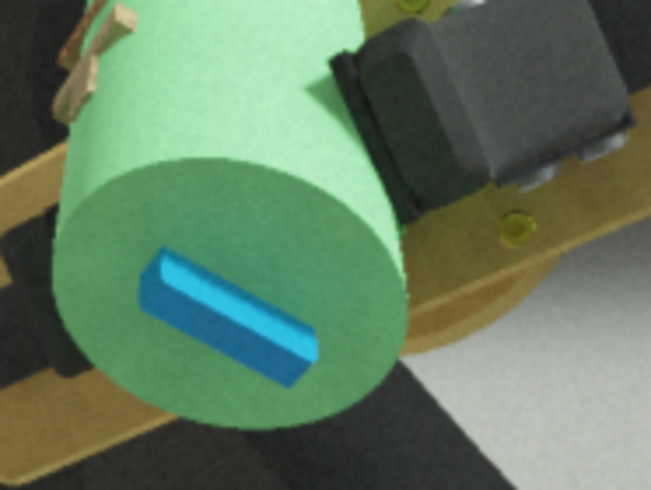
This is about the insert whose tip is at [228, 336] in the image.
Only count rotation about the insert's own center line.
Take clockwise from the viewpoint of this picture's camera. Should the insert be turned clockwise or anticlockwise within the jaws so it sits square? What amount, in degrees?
Clockwise, 28°

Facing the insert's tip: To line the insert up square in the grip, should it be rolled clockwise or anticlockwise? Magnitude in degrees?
Clockwise, 28°

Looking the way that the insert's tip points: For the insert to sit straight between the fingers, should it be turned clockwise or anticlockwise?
Anticlockwise

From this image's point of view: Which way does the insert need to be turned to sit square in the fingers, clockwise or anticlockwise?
Clockwise
